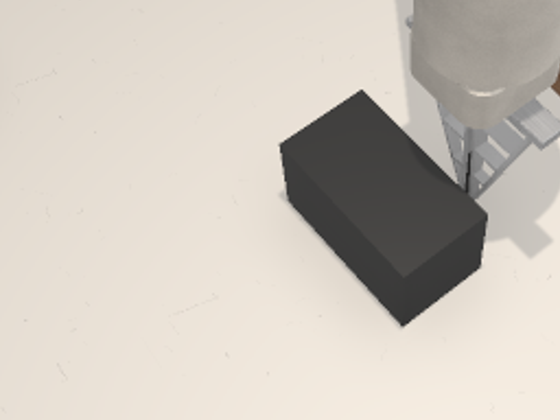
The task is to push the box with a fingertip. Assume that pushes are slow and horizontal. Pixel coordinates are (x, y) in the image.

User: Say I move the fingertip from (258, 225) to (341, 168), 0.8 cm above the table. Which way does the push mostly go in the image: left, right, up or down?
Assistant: right

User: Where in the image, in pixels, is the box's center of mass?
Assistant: (382, 207)

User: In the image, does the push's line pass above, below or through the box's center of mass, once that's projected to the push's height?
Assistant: Above it

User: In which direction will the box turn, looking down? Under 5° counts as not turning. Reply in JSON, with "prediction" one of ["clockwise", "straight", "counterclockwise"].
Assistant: {"prediction": "clockwise"}
